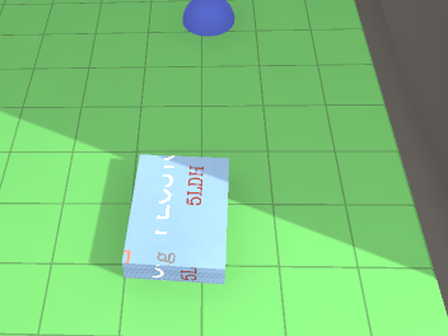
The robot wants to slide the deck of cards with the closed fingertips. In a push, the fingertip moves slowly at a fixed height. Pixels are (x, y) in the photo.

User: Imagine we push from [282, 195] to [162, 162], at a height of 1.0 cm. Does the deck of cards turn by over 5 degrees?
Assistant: Yes

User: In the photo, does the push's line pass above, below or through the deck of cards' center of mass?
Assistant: Above it

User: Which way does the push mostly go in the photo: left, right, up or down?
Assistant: left
